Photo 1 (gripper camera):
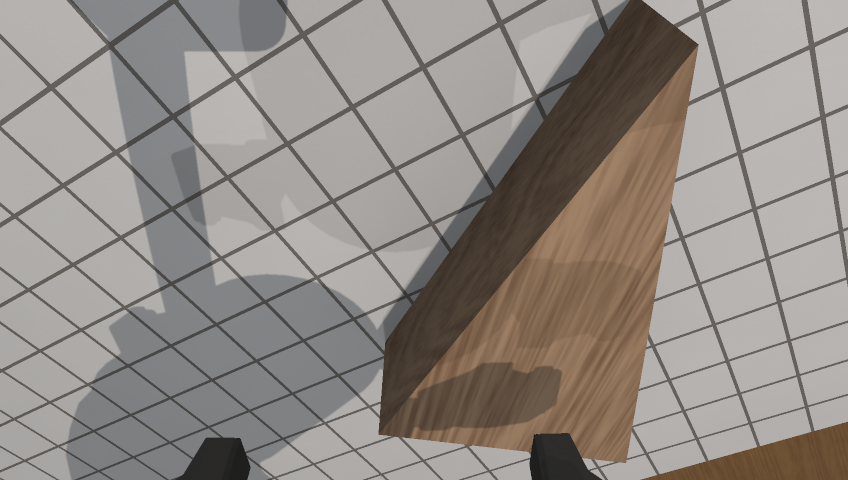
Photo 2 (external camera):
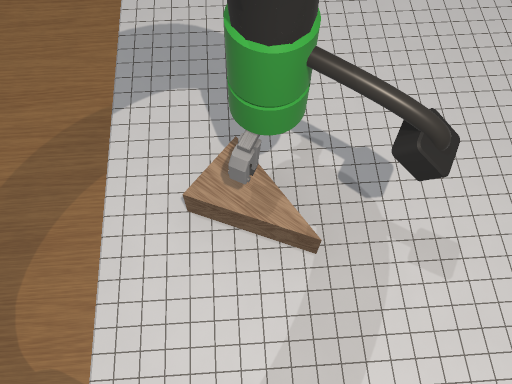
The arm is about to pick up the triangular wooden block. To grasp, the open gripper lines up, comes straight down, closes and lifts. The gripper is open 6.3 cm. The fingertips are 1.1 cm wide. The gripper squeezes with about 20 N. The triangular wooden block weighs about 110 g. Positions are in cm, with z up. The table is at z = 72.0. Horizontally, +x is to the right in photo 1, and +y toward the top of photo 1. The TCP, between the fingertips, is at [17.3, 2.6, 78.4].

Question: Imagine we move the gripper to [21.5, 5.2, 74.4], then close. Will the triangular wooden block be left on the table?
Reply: No

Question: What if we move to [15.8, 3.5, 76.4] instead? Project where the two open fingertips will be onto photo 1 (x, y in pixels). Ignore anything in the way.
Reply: [199, 356] and [460, 353]

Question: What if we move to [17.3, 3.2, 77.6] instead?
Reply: [249, 407] and [529, 403]

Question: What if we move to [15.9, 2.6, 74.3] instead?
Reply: [233, 322] and [458, 318]
